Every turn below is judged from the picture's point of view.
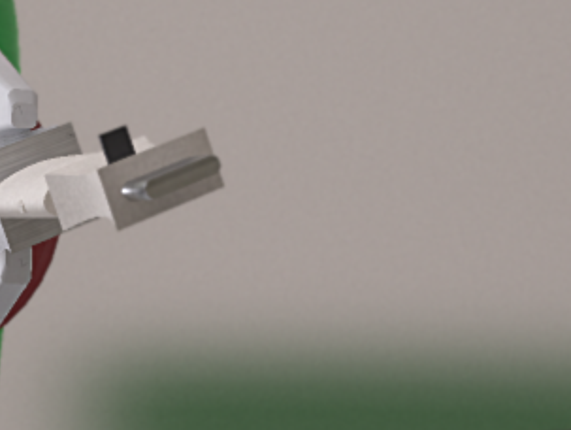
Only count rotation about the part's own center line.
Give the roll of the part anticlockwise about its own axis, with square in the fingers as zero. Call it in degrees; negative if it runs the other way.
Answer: 22.8
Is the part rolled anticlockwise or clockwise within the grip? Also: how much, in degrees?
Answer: Anticlockwise, 22.8 degrees
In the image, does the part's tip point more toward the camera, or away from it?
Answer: Toward
